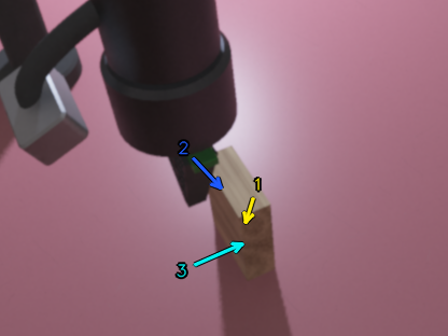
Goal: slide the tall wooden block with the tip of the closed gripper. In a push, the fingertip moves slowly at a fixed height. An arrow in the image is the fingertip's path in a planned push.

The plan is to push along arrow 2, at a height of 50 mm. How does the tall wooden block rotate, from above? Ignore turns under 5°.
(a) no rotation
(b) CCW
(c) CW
a
